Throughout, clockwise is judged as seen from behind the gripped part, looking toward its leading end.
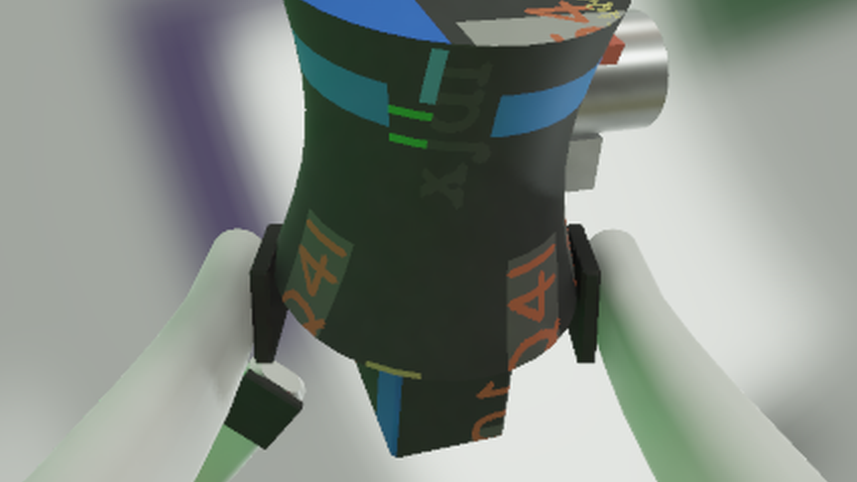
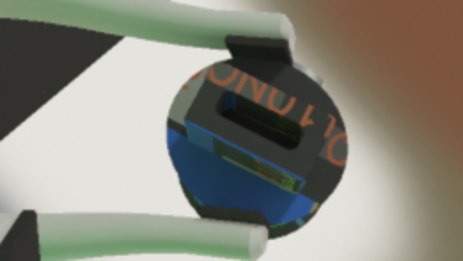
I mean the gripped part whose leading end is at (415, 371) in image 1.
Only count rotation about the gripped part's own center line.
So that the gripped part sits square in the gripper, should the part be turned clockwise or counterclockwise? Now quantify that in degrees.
clockwise, 18.6°
